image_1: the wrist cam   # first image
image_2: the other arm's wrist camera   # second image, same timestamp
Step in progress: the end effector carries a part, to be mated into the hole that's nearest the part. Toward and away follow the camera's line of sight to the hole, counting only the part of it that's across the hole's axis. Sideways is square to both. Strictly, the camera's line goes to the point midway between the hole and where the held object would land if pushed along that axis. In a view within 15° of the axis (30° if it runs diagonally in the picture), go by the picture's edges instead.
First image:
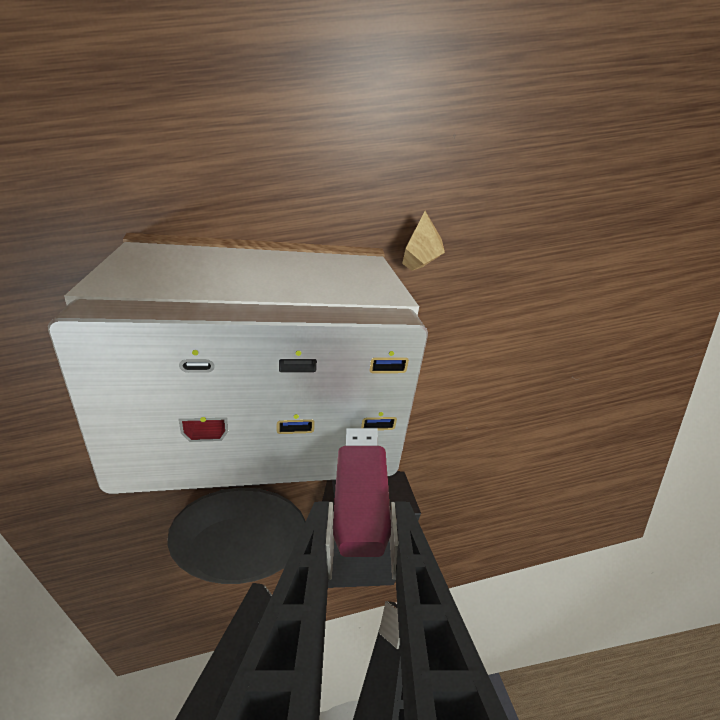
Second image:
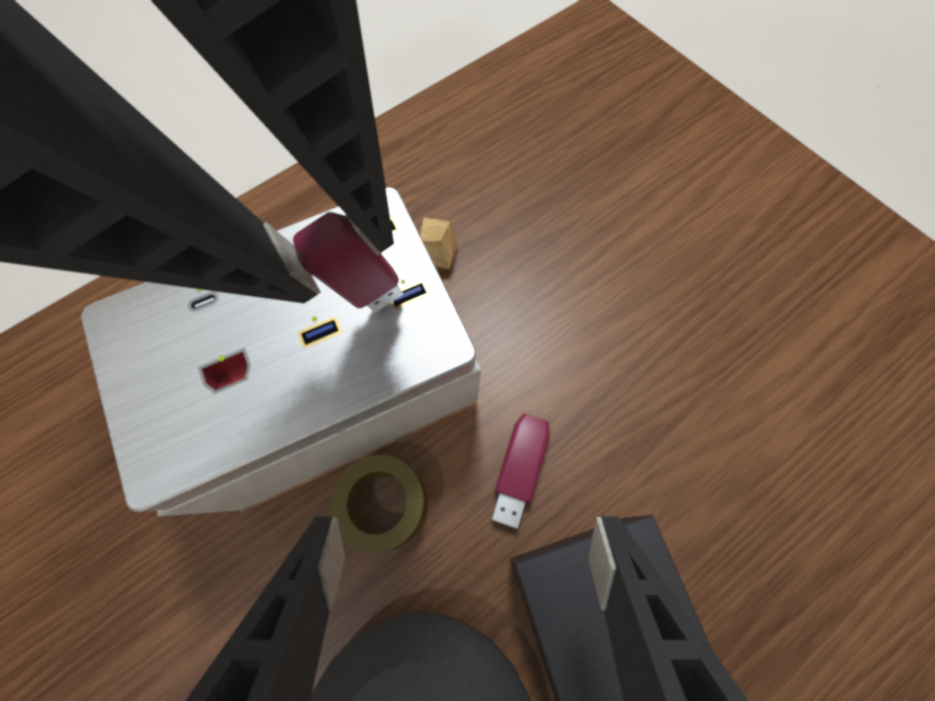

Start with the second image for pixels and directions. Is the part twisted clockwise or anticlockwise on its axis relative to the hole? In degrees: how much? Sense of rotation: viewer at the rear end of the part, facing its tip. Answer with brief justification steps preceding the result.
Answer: Across its tip, its midline runs from [371, 308] to [400, 288]
Matched to the hole, that would run from [370, 306] to [401, 290]
So it's rolled about 6° anticlockwise
Answer: Anticlockwise, 6°
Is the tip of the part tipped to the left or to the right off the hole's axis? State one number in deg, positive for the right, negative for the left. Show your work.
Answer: Tip at [386, 298]
30 mm back along its center line: [350, 264]
If it were straight, that would be at [369, 257]
The difference has a component of 19.7 px to the left
At about 3.59 px/mm, that's 19.7 / 3.59 = 5.5 mm
Its rear end leans asin(5.5 / 30) = 11° that way, so its tip points to the right
Answer: +11
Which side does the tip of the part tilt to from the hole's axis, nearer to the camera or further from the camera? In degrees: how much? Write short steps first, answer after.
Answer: Tip at [386, 298]
30 mm back along its center line: [350, 264]
If it were straight, that would be at [369, 257]
The difference has a component of 0.3 px nearer to the camera
At about 3.18 px/mm, that's 0.3 / 3.18 = 0.1 mm
Its rear end leans asin(0.1 / 30) = 0° that way
Answer: 0°
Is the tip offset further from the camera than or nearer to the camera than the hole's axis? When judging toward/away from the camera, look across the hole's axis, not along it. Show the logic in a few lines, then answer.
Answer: The second image: tip at [386, 298], hole at [408, 294]
The first image: tip at [361, 432], hole at [379, 423]
Let g be the gap along the axis, d the offset away from the second image's camera, and s the offset to the right in the second image
s ≈ -7.9 mm
In the second image it looks 0.8 mm out along the axis: 0.41 g + 0.91 d + 0.05 s = 0.8
In the first image it looks 1.1 mm out along the axis: 0.68 g - 0.66 d + 0.32 s = 1.1
Solving: g = 4.6 mm, d = -0.8 mm
Answer: Nearer
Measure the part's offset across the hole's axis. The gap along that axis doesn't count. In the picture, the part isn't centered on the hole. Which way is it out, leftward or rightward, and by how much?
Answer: Leftward, 7.9 mm
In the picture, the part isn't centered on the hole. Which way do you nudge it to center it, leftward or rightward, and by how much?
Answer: Rightward, 7.9 mm
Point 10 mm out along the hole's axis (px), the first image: [384, 441]
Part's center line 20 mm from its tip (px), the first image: [361, 470]
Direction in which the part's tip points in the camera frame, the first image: [0.00, -0.50, 0.86]
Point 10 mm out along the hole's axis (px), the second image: [405, 282]
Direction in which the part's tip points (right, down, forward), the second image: [0.17, 0.23, 0.96]
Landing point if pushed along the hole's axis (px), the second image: [388, 303]
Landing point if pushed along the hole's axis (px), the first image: [359, 424]
